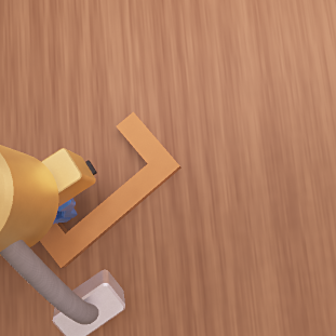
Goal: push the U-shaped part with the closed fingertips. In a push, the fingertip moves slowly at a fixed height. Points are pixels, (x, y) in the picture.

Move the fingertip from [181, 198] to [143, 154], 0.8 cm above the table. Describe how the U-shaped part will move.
It slides, and turns counterclockwise by about 25° (seen from above).
